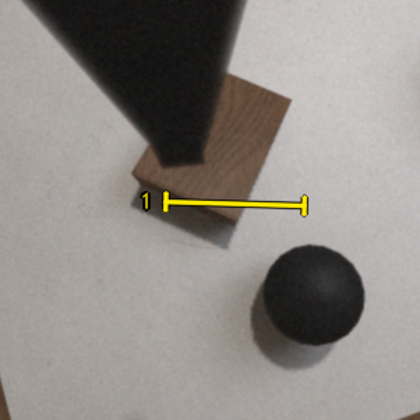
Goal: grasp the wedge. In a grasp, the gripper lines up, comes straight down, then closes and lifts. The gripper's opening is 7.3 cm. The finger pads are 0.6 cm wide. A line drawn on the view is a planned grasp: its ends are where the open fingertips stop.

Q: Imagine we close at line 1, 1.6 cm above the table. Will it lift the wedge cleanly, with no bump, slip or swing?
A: No
